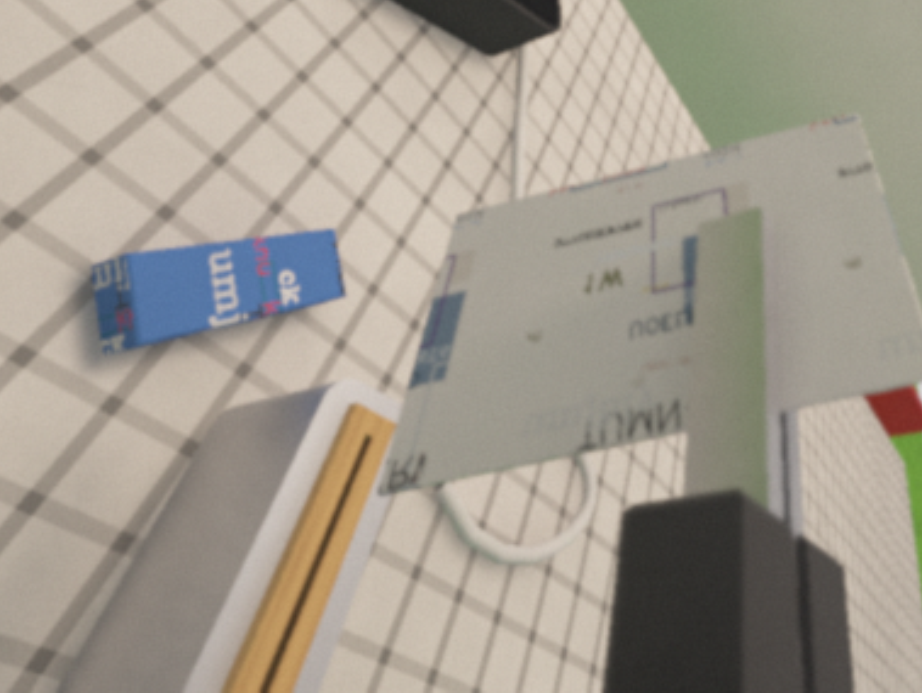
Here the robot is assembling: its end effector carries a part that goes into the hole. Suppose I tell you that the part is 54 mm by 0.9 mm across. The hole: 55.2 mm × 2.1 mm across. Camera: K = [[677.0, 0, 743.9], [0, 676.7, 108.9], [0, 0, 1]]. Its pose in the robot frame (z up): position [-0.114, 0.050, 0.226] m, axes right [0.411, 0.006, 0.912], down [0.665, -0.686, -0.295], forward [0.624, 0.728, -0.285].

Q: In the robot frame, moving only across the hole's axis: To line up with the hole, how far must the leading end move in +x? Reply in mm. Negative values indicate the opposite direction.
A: 33.0

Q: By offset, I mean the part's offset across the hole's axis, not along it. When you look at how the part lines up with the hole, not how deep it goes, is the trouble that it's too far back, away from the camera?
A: No

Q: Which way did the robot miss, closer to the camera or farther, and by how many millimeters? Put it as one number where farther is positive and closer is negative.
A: -17.7 mm

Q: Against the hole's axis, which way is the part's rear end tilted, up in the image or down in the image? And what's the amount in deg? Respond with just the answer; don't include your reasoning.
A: Up, 1°

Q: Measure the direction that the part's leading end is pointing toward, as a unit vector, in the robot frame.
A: [-0.16, -0.10, -0.98]

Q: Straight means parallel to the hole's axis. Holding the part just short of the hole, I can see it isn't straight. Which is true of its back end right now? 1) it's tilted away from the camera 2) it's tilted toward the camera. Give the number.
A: 1

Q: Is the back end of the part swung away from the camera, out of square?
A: Yes

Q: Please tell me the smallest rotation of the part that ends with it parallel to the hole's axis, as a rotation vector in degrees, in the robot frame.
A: [6, -9, 0]

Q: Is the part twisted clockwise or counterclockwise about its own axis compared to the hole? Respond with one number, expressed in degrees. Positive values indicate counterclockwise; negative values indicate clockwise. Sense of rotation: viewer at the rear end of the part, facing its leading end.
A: 2

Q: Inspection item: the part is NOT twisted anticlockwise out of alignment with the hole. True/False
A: False

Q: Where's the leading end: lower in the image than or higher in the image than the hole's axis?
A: Higher

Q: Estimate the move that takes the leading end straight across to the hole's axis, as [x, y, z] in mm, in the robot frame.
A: [33.0, -26.5, 0.0]
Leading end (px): x=423, y=333
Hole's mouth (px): x=312, y=576
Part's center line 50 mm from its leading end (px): x=687, y=270
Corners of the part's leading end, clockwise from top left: x=454, y=219, x=456, y=222, x=382, y=486, x=378, y=485
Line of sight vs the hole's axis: 39°
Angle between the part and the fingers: 96°
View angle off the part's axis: 56°
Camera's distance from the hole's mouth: 18.8 cm
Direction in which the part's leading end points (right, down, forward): [-0.96, 0.25, 0.11]
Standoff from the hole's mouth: 47.1 mm
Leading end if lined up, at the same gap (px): x=500, y=550
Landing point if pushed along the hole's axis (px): x=241, y=380
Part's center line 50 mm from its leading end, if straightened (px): x=666, y=270
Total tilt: 11°
